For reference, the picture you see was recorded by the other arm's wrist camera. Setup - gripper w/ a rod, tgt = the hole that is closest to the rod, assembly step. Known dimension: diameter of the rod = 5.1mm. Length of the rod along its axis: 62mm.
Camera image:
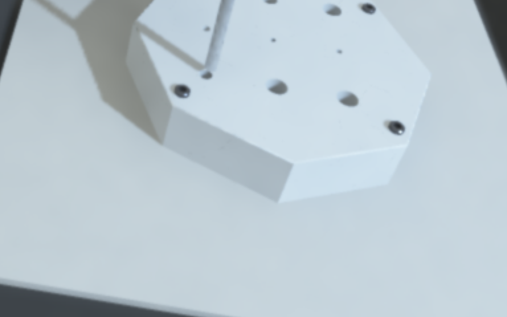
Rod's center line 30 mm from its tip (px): (225,10)
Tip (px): (210,67)
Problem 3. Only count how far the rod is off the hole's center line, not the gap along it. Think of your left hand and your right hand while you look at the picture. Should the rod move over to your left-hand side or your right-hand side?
It should move over to the left-hand side.
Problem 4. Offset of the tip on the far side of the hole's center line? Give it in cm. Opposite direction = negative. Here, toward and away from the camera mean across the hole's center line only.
0.08
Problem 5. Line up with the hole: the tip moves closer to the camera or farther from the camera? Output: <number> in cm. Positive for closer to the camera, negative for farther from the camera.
0.08
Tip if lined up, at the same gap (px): (207,67)
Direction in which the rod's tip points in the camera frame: [-0.12, 0.77, 0.63]
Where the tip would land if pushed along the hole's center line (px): (208,73)
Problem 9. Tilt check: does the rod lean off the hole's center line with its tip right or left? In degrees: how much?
Right, 1°
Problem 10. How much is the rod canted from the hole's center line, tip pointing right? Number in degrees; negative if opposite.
1
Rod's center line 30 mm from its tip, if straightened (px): (227,9)
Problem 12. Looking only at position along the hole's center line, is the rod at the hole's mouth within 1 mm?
No
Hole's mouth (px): (205,74)
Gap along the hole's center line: 0.36 cm
